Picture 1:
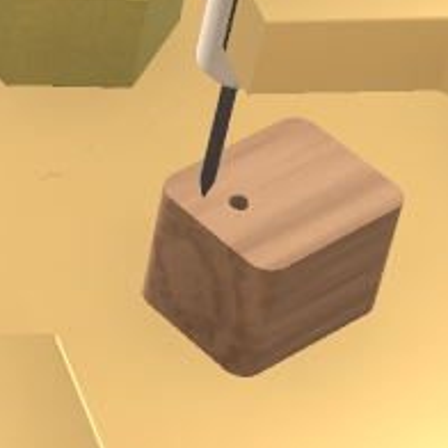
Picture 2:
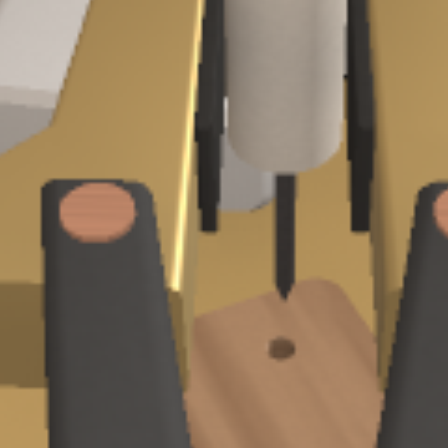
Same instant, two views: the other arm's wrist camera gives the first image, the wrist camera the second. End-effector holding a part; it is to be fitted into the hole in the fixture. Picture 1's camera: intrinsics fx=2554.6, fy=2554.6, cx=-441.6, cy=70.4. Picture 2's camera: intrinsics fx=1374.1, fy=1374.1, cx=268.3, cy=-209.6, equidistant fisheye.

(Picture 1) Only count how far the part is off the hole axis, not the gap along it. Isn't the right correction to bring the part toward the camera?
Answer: No
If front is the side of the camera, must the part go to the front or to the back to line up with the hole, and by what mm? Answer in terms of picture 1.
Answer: To the back, 1.9 mm.
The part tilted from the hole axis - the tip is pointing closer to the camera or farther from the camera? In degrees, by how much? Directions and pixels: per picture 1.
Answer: closer, 1 degree
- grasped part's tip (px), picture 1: [203, 196]
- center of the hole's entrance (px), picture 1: [239, 202]
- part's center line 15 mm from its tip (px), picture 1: [224, 108]
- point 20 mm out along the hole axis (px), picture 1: [266, 83]
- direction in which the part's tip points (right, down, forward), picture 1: [-0.01, 0.77, 0.64]
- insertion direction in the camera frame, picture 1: [0.00, 0.76, 0.65]
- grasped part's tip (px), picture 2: [284, 300]
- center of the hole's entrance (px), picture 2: [280, 348]
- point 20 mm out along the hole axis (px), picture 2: [280, 202]
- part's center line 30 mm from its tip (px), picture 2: [285, 68]
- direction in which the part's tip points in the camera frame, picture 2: [0.00, 0.87, 0.50]
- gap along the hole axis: 1.2 mm
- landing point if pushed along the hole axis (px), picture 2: [284, 308]
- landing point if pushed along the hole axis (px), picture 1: [201, 204]
